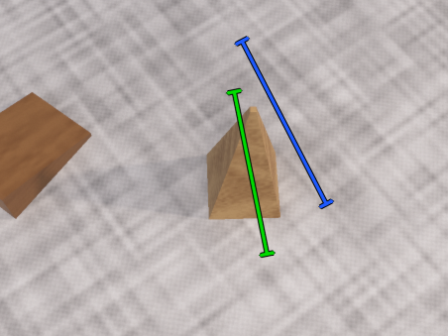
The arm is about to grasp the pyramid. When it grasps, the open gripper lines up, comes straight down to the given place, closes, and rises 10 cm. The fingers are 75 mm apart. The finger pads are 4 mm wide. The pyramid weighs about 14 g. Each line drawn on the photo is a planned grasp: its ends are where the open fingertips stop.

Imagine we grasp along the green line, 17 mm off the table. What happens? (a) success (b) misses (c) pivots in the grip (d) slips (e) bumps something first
a
